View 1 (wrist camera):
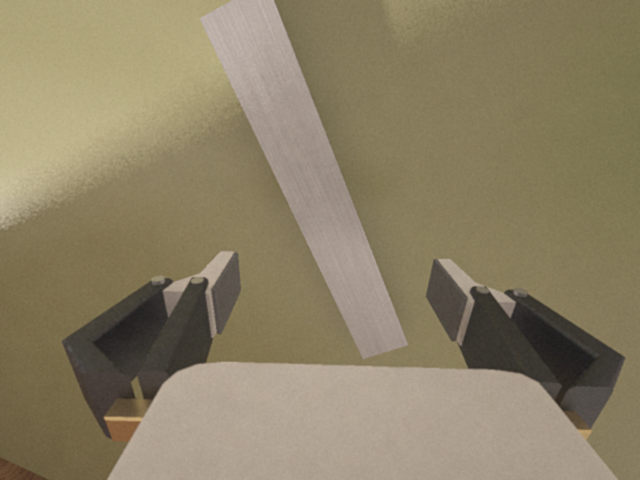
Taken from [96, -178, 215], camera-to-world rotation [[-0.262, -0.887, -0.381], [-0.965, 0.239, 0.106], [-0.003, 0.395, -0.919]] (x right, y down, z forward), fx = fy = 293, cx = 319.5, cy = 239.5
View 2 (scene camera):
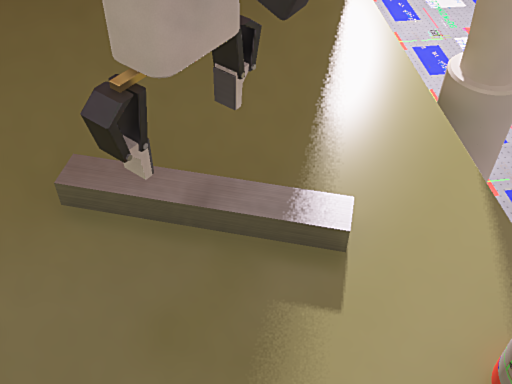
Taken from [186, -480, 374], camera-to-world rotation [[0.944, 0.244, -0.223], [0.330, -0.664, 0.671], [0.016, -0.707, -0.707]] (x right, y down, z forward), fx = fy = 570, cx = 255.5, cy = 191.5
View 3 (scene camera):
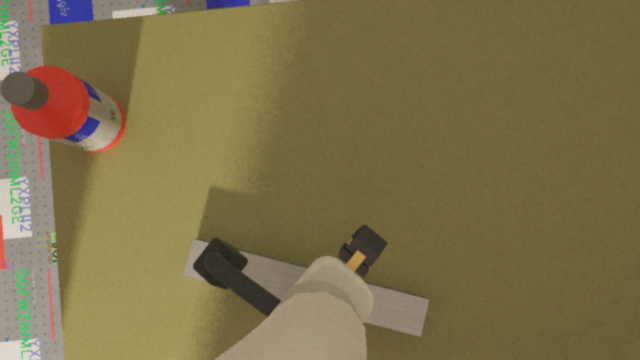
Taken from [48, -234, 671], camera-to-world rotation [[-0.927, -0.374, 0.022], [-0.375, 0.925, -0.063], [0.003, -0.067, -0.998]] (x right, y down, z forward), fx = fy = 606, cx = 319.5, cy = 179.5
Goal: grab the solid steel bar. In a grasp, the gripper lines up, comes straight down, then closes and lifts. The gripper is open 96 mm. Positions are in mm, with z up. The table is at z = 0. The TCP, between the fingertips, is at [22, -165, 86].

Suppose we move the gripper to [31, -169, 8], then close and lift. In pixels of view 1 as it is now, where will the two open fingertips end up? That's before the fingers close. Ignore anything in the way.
[266, 208] and [396, 212]

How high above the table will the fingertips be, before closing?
8 mm

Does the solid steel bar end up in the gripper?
No.
